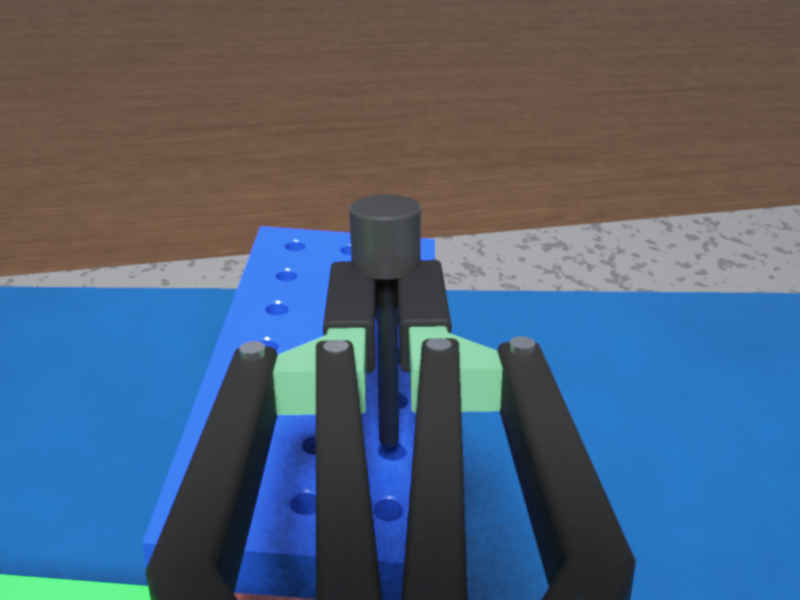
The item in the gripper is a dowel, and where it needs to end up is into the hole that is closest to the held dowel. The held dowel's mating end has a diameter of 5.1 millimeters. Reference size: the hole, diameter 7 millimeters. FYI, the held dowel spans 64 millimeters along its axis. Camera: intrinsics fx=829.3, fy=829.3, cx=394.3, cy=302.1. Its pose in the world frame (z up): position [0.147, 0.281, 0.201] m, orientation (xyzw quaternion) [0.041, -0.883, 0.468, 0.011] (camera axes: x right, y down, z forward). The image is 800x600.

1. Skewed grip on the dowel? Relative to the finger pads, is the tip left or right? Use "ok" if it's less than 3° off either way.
ok
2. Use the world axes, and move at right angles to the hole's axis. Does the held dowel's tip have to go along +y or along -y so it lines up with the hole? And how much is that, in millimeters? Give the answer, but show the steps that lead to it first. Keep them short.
Move right ≈ 0.9 mm, along [-1.00, -0.01, 0.00]
Move farther from the camera ≈ 3.1 mm, along [0.01, -1.00, 0.00]
y: 0.9 × -0.01 + 3.1 × -1.0 = -3.1 mm
Final answer: 3.1 mm -y
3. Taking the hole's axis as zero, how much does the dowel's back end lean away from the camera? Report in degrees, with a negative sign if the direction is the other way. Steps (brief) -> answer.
If it were straight, the dowel would be seen about 46° from end-on
It's seen about 54° from end-on
Its back end leans 54 - 46 = 8° farther from the camera, so its tip points closer to the camera
Final answer: 8
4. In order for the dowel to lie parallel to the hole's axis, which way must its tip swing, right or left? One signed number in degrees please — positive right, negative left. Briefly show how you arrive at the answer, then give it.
Tip at (389, 445)
50 mm back along its center line: (386, 262)
If it were straight, that would be at (401, 278)
The difference has a component of 17.0 px left
At about 4.52 px/mm, that's 17.0 / 4.52 = 3.8 mm
Its back end leans asin(3.8 / 50) = 4° that way, so its tip points right
Final answer: -4
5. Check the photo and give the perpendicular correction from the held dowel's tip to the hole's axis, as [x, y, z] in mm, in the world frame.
[-0.8, -3.1, 0.0]
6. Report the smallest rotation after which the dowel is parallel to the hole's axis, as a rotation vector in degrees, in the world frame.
[-8, -4, 0]
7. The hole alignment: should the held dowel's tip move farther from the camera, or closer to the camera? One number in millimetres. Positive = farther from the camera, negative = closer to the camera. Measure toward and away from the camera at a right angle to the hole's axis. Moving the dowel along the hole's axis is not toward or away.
3.1
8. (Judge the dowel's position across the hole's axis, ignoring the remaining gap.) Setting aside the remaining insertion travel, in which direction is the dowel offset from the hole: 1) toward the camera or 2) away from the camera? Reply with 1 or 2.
1
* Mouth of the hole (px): (392, 449)
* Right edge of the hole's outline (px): (405, 450)
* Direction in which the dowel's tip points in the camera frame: [0.01, 0.90, 0.44]
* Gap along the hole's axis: 4.5 mm
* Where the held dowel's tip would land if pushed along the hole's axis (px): (388, 458)
